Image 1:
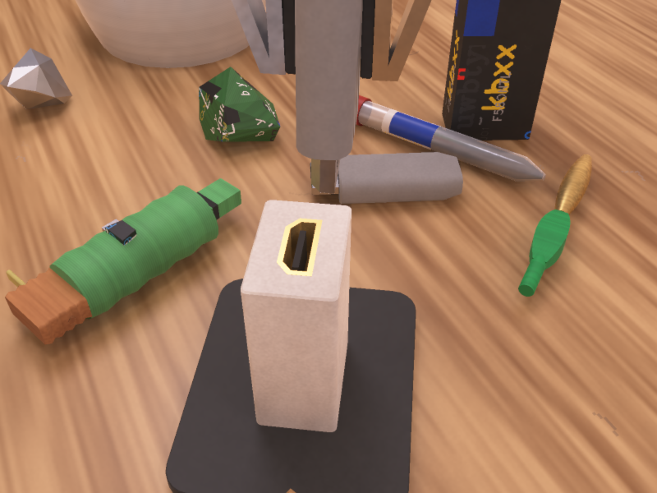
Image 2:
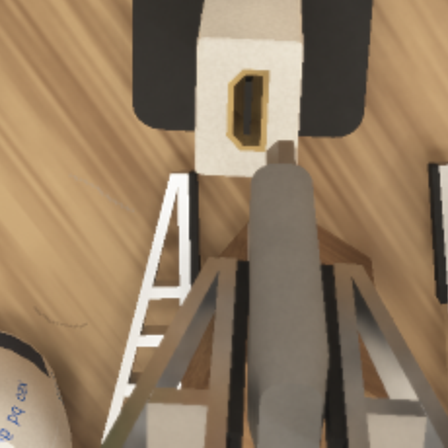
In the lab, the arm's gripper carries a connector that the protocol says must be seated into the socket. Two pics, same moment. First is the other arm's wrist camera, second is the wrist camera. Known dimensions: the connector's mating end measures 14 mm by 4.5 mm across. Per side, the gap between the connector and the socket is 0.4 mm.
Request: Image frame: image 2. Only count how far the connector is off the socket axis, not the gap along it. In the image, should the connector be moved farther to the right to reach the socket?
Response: No
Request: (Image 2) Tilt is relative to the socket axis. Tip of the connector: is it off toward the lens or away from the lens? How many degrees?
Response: Toward the lens, 2°
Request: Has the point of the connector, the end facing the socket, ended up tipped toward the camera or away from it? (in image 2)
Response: Toward the camera
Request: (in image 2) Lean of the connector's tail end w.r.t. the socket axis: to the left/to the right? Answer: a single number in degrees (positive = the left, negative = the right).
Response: -2
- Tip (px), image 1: (326, 168)
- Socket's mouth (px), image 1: (299, 245)
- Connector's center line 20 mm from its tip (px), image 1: (329, 76)
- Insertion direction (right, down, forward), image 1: [0.00, 0.73, 0.68]
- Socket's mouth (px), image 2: (247, 110)
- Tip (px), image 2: (278, 175)
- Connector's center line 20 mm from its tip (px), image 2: (282, 260)
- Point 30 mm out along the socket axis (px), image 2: (241, 211)
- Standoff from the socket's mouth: 20.1 mm
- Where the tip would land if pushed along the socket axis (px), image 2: (278, 111)
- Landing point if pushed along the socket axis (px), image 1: (326, 247)
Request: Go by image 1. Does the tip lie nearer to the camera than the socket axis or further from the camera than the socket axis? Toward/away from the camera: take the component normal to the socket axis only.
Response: Nearer
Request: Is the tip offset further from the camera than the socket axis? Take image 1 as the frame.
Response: No
